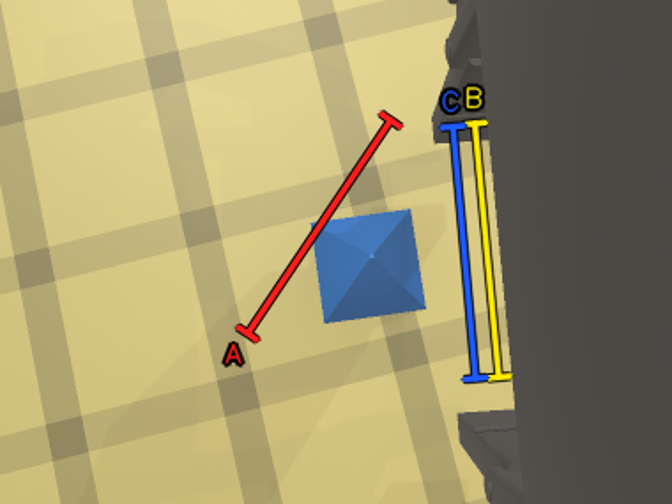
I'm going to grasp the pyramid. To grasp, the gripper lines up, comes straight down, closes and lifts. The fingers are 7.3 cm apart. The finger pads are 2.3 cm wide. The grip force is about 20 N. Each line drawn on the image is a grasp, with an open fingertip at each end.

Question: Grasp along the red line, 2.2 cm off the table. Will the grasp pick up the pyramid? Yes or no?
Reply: No
